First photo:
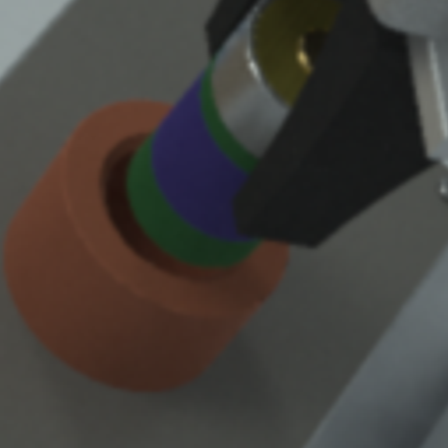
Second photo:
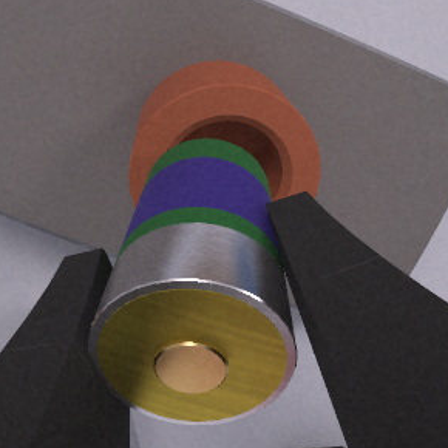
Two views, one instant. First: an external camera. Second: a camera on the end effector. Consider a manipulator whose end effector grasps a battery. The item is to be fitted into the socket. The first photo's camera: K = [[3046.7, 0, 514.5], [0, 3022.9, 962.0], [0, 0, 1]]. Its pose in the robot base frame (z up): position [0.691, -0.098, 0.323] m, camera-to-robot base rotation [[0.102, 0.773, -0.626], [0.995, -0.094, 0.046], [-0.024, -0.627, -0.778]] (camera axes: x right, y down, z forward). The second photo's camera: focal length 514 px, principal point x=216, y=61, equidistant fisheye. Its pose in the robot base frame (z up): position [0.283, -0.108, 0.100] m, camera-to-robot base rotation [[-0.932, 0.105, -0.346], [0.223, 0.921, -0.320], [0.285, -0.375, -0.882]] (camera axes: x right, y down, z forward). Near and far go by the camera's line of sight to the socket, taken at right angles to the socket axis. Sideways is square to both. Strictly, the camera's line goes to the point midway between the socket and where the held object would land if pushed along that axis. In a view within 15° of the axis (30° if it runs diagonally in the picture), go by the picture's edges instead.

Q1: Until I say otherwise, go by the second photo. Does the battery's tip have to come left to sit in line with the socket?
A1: No

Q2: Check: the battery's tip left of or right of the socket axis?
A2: Left

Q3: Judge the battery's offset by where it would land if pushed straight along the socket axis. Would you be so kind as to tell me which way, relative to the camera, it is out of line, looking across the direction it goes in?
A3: Toward the camera

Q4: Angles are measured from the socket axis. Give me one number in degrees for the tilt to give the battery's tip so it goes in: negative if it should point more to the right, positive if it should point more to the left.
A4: +6°

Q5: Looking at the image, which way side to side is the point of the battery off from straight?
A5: Right

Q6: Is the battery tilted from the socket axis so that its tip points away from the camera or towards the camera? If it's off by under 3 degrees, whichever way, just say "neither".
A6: neither

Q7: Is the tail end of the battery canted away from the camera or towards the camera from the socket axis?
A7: Towards
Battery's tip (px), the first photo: x=196, y=200
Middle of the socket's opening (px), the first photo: x=178, y=206
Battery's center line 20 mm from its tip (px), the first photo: x=244, y=146
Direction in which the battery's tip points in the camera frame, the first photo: [-0.49, 0.25, 0.84]
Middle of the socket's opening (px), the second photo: x=226, y=179
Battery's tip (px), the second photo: x=207, y=196
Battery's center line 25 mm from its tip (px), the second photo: x=201, y=259
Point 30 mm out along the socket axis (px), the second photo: x=244, y=247
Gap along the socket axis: 8.9 mm
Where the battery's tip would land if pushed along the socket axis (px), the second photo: x=204, y=179
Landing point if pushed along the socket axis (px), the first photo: x=174, y=228
